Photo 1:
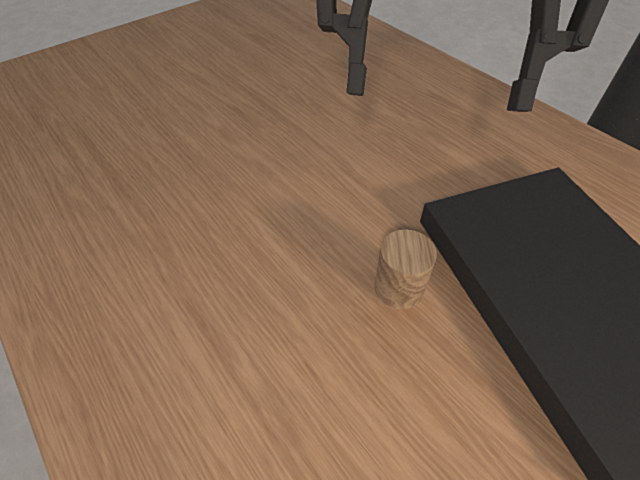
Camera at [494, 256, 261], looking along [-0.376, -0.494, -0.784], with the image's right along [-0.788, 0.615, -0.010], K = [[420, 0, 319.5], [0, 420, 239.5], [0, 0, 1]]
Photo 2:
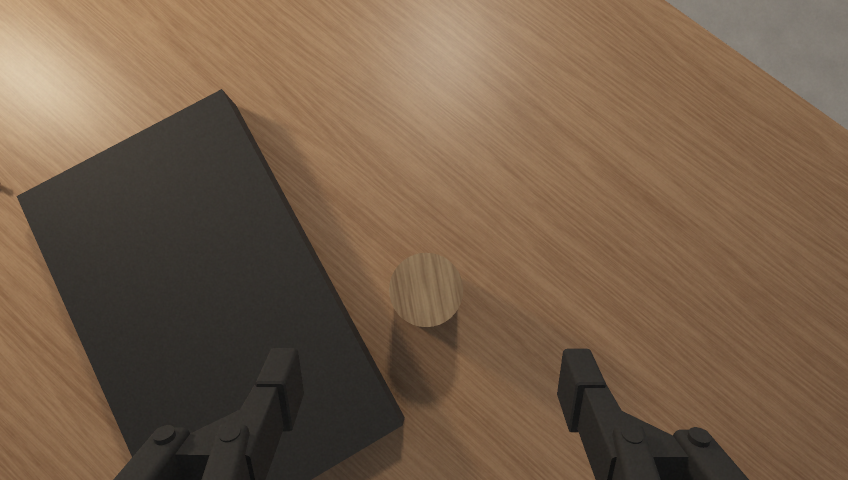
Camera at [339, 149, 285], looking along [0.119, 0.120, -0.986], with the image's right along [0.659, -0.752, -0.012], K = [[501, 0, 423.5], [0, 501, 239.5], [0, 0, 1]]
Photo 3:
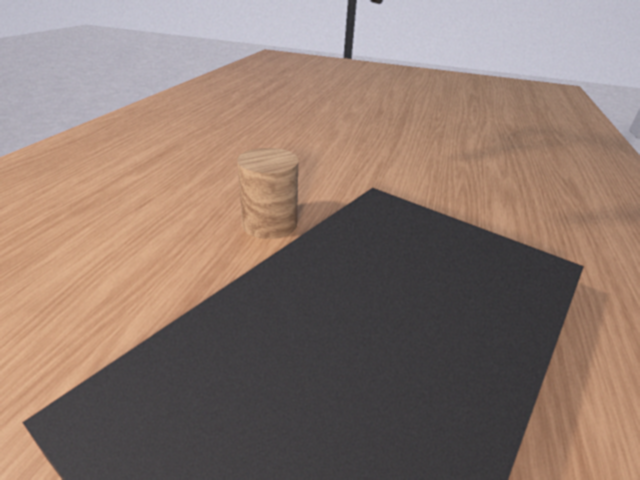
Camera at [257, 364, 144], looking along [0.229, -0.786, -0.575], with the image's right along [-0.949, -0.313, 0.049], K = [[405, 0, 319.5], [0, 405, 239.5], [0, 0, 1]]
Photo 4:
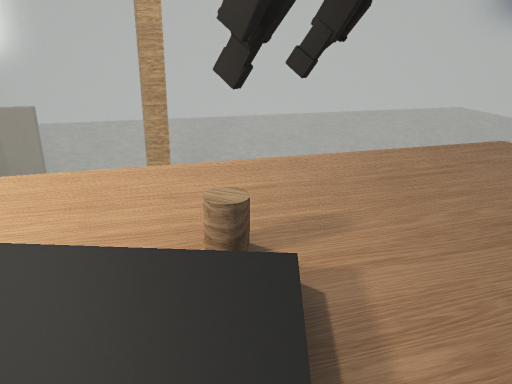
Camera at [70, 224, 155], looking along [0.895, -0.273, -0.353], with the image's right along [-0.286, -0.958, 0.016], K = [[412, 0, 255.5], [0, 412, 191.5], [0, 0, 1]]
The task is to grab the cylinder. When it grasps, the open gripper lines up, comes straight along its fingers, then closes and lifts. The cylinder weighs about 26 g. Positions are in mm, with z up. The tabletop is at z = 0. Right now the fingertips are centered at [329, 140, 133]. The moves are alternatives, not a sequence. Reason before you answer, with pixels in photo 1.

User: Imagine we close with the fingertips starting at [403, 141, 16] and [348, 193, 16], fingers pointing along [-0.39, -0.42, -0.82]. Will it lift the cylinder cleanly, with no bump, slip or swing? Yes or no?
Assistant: Open fingertips: [324, 295] and [439, 304]
Their height above the table: 16 mm
Way in: clear.
The fingers overlap it by 5 mm from their tips.
They only catch its edge, so the first finger pushes it aside.
Answer: No

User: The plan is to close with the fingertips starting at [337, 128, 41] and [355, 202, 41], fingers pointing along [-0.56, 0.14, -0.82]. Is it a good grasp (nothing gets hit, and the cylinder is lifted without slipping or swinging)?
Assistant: Open fingertips: [386, 214] and [450, 300]
Their height above the table: 41 mm
Way in: clear.
The fingers overlap it by 9 mm from their tips.
Width at the pads: 34 mm
Once gripped, the pads press on it head-on.
Weight: about 26 g
Center of mass: [403, 270]
The pads can hold that.
Answer: Yes
